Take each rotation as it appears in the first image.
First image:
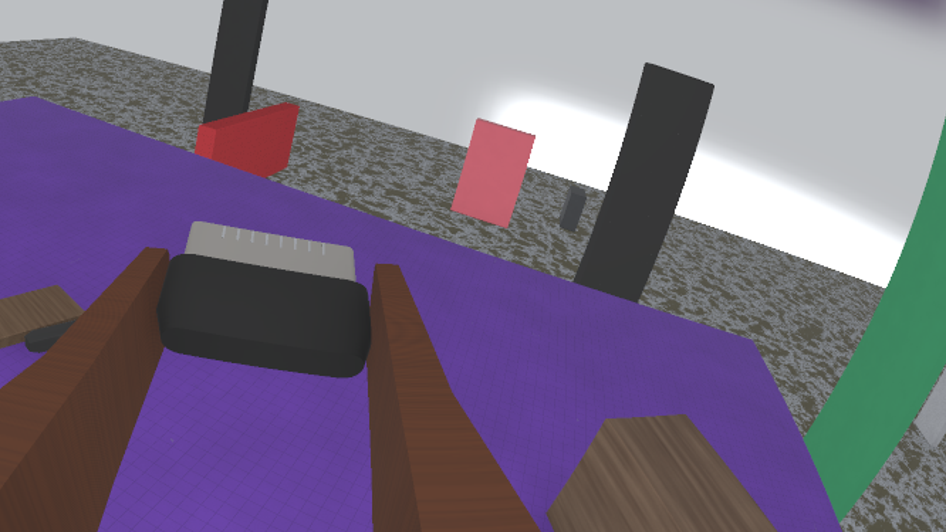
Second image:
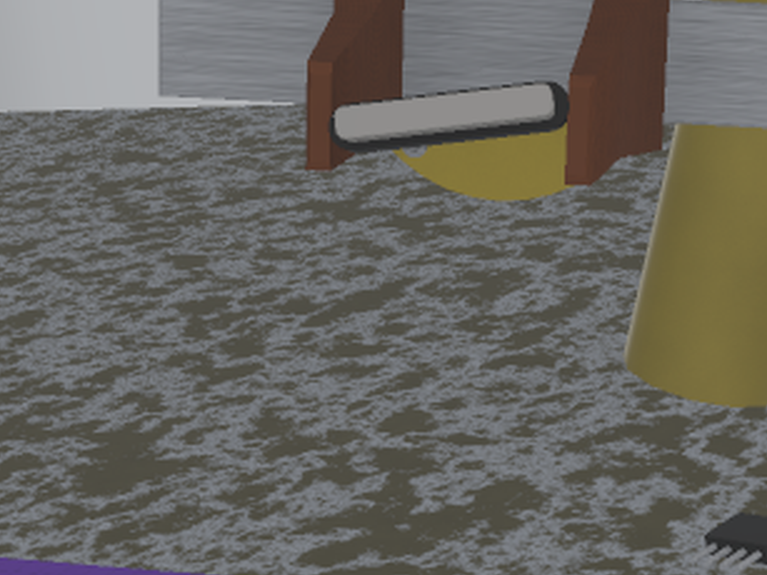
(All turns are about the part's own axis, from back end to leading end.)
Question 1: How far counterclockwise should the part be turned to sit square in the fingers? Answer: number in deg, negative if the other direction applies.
10

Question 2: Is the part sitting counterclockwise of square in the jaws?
no
